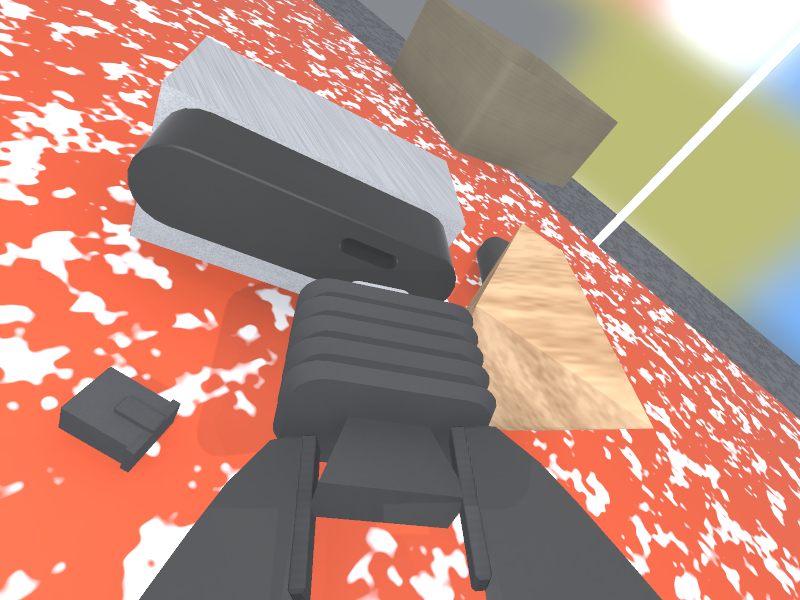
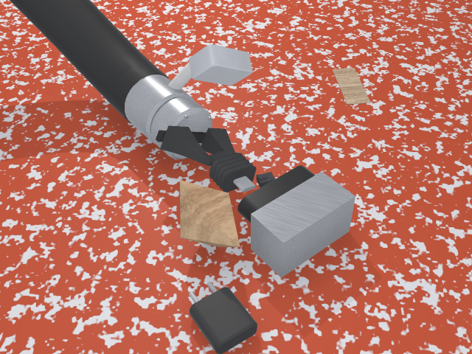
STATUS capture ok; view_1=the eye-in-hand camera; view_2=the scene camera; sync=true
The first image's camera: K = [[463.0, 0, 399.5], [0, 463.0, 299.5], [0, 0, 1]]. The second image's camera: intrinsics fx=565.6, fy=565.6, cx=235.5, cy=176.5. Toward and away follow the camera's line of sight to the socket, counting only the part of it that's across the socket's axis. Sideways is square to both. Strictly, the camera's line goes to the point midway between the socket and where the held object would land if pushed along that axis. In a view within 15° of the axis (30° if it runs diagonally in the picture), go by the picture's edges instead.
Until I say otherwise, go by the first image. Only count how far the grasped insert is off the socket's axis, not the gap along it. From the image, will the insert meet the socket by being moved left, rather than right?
Yes

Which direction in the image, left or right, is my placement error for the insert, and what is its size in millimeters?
Right, 2.3 mm

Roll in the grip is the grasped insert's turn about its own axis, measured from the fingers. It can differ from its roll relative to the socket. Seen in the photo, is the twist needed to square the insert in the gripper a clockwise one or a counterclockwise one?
It's a counterclockwise twist.

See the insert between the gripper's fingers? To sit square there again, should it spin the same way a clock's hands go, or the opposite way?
It should spin the opposite way to a clock's hands, by 17.3°.

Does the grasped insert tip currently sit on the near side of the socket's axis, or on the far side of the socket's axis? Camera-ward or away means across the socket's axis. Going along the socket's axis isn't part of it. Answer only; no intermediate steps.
Far side

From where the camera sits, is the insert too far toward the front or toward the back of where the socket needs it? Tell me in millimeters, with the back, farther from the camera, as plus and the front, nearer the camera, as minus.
+2.8 mm

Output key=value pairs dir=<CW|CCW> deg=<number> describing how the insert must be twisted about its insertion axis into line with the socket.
dir=CW deg=12.0

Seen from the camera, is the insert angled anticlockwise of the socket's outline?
Yes
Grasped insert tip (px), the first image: (379, 292)
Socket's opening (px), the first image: (368, 254)
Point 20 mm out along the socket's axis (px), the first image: (370, 304)
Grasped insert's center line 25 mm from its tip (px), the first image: (382, 364)
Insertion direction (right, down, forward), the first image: [-0.07, -0.67, 0.74]
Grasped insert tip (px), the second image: (249, 188)
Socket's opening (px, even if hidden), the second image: (260, 193)
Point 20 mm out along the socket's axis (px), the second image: (247, 182)
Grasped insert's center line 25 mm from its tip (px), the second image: (234, 174)
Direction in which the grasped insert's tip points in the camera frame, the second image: [0.59, 0.59, -0.56]
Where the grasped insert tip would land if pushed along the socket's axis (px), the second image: (257, 195)
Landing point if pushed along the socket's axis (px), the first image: (377, 262)
